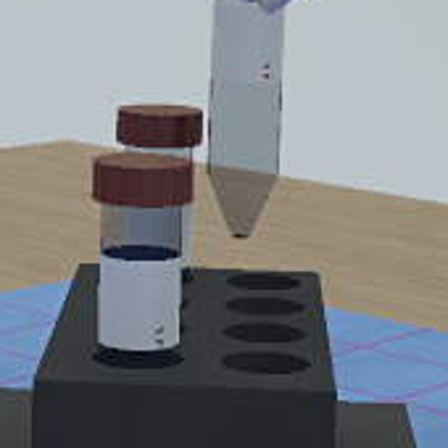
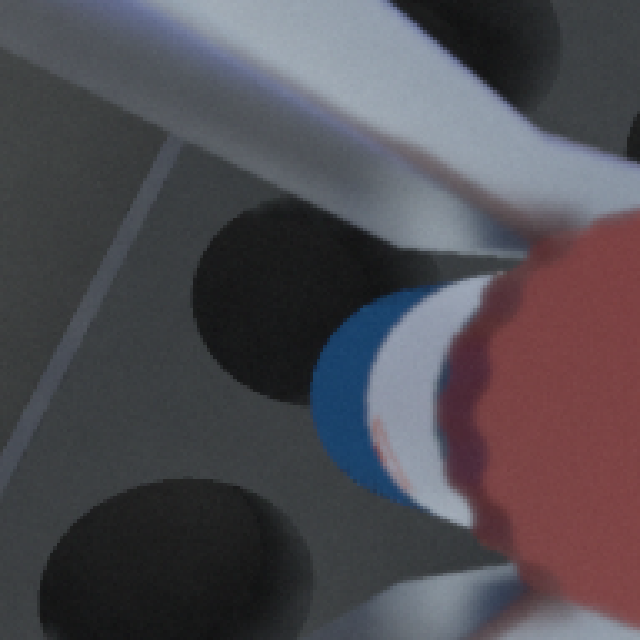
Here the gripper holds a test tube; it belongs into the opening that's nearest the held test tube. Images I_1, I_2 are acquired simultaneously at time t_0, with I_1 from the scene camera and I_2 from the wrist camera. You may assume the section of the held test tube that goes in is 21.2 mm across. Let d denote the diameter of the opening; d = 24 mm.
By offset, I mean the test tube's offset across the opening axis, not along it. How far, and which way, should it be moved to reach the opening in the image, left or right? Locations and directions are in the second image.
4.2 mm left
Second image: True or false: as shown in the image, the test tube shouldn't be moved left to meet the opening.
False
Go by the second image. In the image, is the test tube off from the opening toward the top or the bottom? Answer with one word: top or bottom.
bottom
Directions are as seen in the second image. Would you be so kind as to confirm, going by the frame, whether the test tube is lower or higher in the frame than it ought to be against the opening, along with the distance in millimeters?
Lower, 10.2 mm
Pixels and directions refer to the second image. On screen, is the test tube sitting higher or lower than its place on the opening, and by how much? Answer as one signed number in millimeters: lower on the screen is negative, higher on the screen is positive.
-10.2 mm
